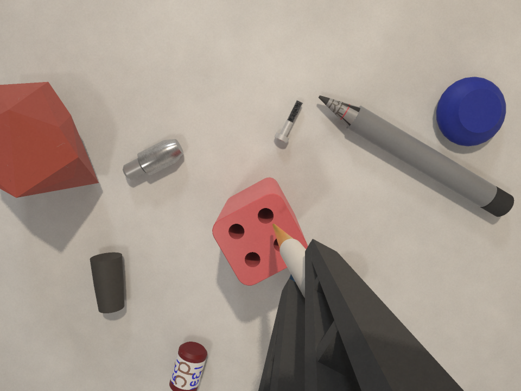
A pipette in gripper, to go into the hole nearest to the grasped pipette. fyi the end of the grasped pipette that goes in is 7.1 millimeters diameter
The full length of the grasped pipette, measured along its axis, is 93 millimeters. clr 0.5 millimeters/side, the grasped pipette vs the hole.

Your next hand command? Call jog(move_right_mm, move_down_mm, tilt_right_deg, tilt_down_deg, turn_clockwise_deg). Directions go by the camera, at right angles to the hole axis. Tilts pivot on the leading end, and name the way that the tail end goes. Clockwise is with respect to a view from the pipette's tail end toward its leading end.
jog(-3.7, -2.0, -5, 3, 0)
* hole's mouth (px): [265, 215]
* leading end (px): [273, 225]
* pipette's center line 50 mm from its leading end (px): [290, 248]
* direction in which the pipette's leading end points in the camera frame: [-0.09, -0.09, 0.99]
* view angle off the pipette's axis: 12 degrees
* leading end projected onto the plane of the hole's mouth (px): [273, 219]
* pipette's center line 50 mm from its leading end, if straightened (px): [277, 256]
